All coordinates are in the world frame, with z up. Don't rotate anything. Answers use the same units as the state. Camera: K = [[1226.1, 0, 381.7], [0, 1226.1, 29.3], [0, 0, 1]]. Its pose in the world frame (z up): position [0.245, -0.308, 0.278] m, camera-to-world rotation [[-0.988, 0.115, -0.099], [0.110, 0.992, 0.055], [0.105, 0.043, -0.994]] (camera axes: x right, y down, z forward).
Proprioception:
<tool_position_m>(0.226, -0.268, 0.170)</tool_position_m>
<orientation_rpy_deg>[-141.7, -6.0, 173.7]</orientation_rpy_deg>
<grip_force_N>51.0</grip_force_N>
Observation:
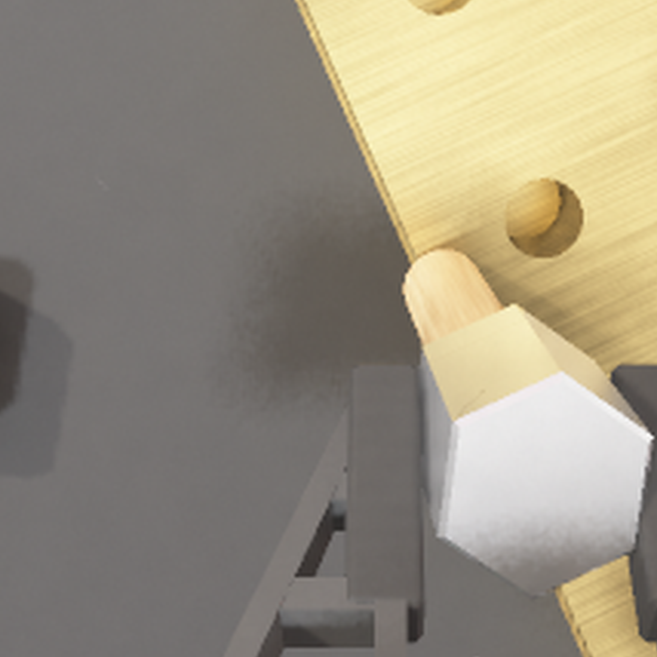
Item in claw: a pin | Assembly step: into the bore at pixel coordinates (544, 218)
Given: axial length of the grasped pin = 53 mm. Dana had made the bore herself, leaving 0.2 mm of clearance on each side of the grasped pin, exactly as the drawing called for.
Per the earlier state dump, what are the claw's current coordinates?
(0.226, -0.268, 0.170)
